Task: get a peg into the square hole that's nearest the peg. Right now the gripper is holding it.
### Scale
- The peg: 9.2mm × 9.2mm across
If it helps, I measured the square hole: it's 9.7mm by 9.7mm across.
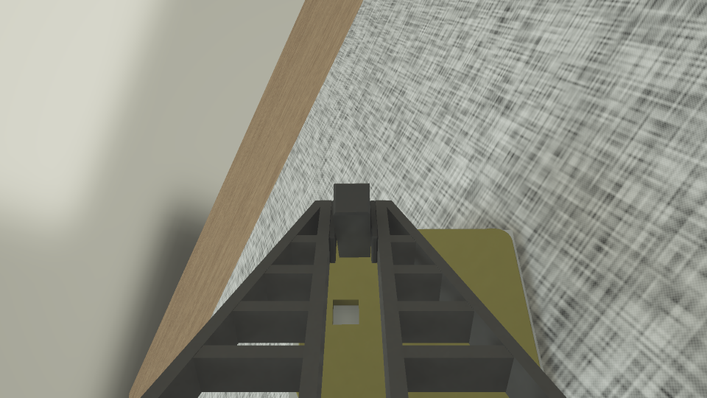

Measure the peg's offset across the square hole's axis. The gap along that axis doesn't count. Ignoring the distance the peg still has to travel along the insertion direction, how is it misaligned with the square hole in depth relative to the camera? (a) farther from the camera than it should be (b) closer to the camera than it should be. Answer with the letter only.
a

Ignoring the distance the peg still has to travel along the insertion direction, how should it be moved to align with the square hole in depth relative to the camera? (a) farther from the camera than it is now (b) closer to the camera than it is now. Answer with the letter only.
b

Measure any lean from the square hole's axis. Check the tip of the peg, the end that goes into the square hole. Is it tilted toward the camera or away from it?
Away from it

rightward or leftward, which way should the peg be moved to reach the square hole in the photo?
leftward

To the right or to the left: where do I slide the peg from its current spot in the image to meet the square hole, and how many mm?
To the left, 3.8 mm
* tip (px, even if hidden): (354, 243)
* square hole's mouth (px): (345, 311)
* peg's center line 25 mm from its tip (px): (352, 204)
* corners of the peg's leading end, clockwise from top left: (341, 232), (367, 231), (368, 256), (341, 256)
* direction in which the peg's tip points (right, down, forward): [0.03, 0.49, 0.87]
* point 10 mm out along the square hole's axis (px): (345, 300)
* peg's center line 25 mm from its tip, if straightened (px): (353, 195)
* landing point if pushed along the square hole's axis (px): (355, 301)
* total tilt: 7°
